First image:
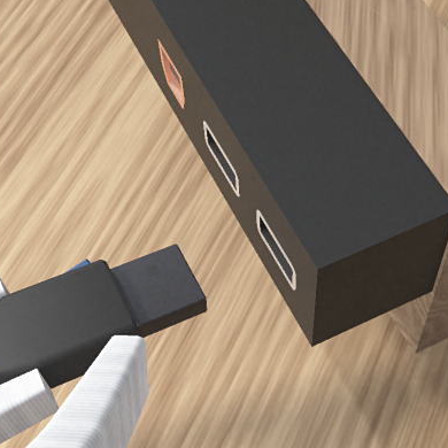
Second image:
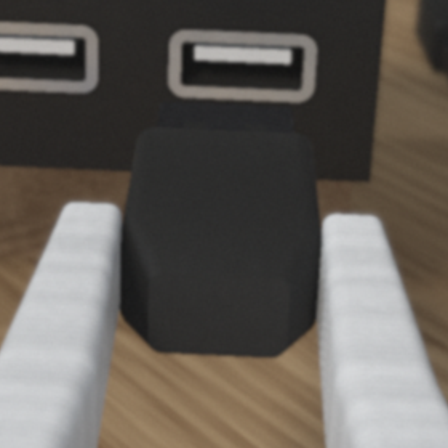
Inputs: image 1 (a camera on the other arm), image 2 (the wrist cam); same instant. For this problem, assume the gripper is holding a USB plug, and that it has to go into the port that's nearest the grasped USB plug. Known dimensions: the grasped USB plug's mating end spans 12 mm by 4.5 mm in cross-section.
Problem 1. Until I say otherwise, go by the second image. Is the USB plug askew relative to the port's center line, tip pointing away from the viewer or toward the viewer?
Away
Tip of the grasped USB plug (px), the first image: (192, 277)
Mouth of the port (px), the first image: (276, 249)
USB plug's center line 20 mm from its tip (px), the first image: (76, 323)
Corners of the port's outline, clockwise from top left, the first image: (259, 214), (293, 270), (292, 285), (260, 230)
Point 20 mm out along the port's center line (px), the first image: (167, 295)
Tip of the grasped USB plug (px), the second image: (225, 126)
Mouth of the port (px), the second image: (242, 66)
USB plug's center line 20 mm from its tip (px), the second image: (221, 222)
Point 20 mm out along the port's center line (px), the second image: (240, 151)
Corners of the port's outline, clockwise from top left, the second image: (181, 40), (305, 46), (302, 91), (180, 86)
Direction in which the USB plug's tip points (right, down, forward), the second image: [0.03, -0.39, 0.92]
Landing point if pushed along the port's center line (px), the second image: (227, 65)
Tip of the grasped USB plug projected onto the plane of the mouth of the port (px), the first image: (272, 243)
